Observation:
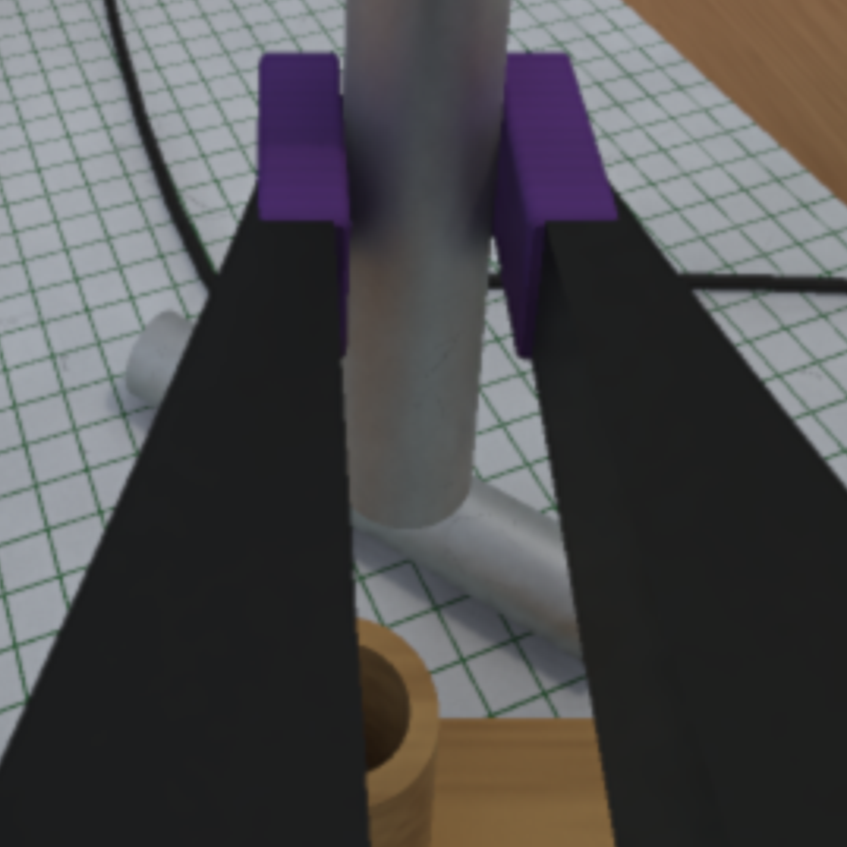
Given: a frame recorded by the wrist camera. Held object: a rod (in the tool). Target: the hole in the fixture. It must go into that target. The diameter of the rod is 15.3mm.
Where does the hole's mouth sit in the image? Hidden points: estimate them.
(344, 706)
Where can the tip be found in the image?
(402, 467)
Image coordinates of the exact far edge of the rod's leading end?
(404, 411)
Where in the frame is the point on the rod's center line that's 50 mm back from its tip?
(422, 95)
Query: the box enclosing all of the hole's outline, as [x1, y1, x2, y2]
[278, 642, 410, 775]
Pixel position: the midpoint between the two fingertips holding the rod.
(411, 116)
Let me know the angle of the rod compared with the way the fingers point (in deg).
90°
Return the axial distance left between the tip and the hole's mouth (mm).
38 mm
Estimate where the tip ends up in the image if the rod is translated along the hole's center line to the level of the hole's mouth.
(390, 691)
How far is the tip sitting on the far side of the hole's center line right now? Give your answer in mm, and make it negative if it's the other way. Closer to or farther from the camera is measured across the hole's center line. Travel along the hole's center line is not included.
2
